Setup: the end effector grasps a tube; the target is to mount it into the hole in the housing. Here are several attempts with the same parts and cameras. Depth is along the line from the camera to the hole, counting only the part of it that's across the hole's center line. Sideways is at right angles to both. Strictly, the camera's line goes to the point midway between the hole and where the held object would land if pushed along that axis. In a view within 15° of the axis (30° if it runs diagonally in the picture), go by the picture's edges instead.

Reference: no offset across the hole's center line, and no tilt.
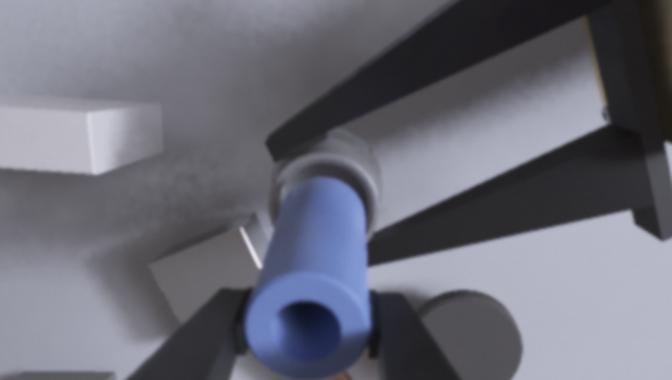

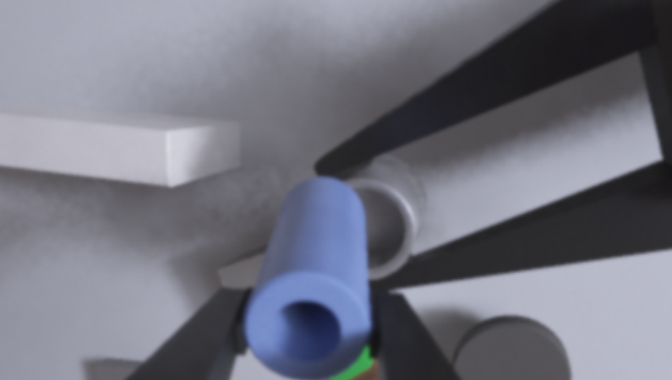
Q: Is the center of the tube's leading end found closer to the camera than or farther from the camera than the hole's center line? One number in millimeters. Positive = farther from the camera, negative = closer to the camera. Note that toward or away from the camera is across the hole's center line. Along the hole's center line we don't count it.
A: -2.9
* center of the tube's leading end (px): (322,218)
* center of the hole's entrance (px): (362,231)
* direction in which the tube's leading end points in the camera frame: [-0.01, -0.46, 0.89]

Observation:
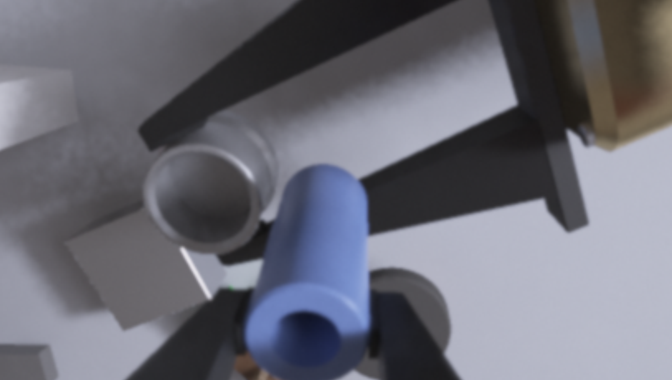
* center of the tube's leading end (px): (323,205)
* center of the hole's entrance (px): (202,203)
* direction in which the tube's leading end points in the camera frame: [0.00, -0.54, 0.84]

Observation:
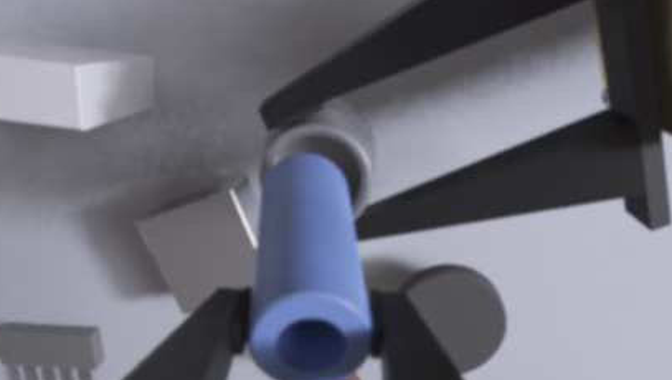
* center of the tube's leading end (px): (304,194)
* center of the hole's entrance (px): (315,182)
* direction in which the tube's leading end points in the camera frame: [-0.09, -0.60, 0.80]

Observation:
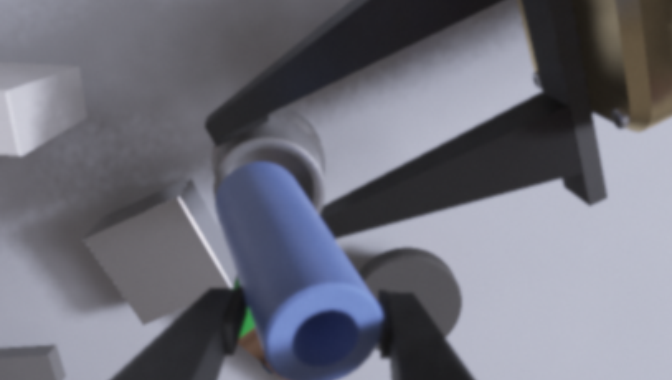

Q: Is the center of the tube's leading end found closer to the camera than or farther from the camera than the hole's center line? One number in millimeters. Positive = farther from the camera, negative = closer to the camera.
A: -2.2
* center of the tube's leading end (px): (258,203)
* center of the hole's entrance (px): (270,193)
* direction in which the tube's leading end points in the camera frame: [-0.33, -0.54, 0.78]

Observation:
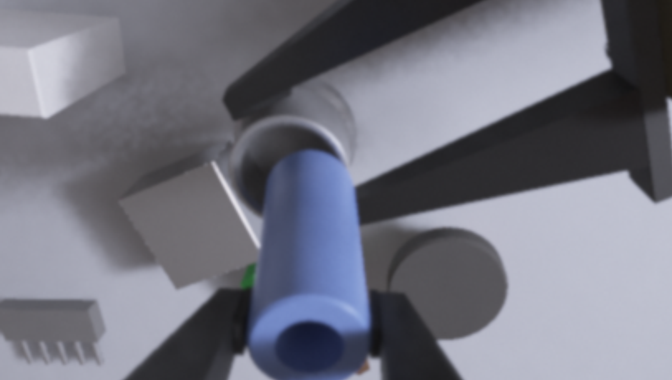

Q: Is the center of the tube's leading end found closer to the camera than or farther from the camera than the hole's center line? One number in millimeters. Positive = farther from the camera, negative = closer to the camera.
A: 2.3
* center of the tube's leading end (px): (310,191)
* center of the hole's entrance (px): (288,175)
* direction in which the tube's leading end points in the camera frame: [-0.06, -0.61, 0.79]

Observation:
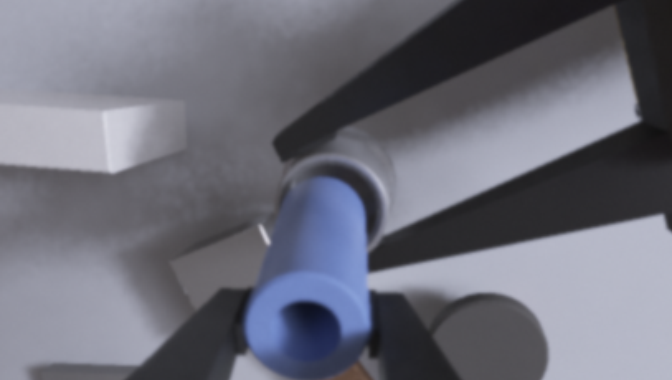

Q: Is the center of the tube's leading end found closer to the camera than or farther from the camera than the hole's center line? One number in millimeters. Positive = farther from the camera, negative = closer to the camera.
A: 1.4
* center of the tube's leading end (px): (322,218)
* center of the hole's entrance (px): (330,211)
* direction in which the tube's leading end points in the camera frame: [-0.01, -0.46, 0.89]
